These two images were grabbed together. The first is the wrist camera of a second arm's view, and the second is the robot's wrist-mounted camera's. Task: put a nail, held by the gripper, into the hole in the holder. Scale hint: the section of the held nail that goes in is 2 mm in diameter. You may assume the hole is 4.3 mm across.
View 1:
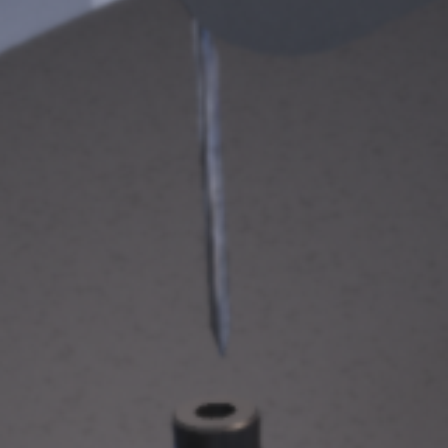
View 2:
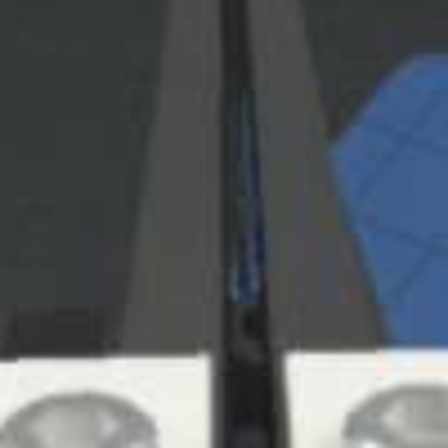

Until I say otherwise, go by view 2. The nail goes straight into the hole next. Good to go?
No. Shift the nail 1 mm to the right and 1 mm further from the camera. Then push it straight in.
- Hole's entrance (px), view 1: (215, 410)
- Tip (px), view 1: (222, 357)
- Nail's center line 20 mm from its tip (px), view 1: (211, 157)
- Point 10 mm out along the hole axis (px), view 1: (209, 317)
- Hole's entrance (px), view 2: (260, 324)
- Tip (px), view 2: (245, 299)
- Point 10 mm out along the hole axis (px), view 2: (258, 269)
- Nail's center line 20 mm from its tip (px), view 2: (240, 177)
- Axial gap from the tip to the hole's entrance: 6 mm
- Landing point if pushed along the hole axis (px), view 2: (246, 333)
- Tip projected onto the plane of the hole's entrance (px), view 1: (226, 415)
